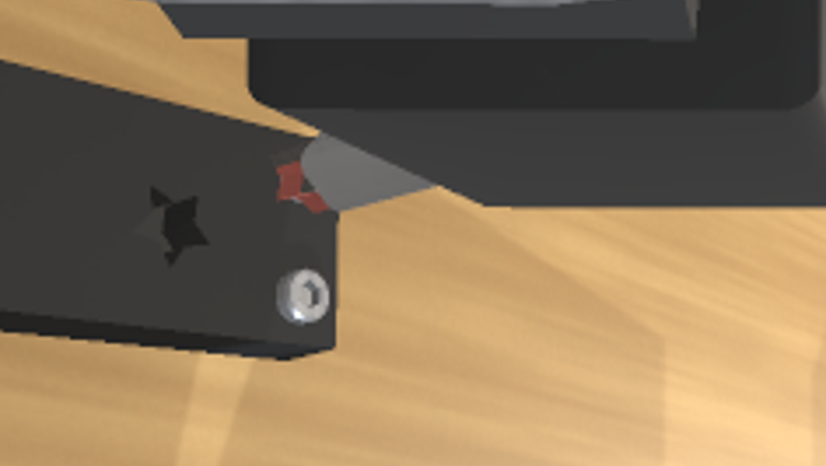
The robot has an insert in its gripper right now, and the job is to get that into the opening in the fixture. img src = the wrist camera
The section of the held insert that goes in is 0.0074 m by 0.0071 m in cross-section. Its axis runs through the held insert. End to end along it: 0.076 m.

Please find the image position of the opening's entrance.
(172, 225)
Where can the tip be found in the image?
(297, 177)
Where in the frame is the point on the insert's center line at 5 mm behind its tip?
(334, 166)
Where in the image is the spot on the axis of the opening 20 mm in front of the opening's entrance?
(296, 183)
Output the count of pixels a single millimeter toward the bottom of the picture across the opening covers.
9.2
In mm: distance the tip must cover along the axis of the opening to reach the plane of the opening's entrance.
25 mm
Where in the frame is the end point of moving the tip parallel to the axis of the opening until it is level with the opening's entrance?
(138, 230)
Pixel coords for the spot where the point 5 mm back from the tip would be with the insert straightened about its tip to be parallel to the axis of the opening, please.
(331, 165)
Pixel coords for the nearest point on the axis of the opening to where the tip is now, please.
(330, 172)
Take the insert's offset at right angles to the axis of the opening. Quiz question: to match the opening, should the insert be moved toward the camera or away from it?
Away from it
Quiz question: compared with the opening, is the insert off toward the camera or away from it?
Toward it
